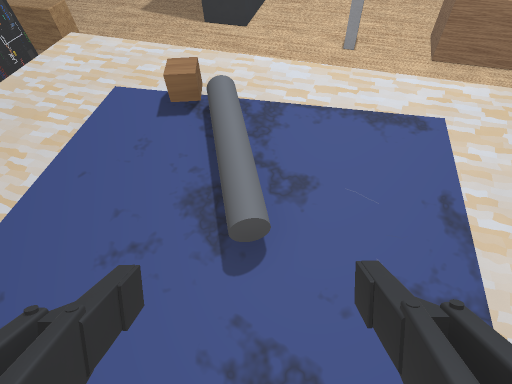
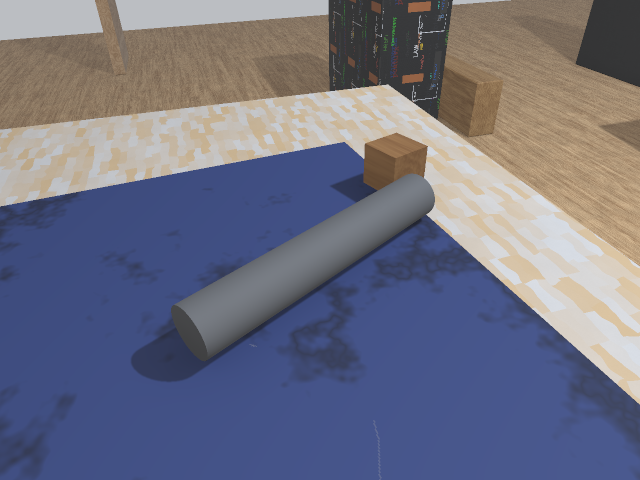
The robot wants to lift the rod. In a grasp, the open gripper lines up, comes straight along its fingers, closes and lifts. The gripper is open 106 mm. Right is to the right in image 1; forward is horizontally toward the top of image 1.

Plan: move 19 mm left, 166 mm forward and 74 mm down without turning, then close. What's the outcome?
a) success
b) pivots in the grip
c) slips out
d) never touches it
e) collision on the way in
a
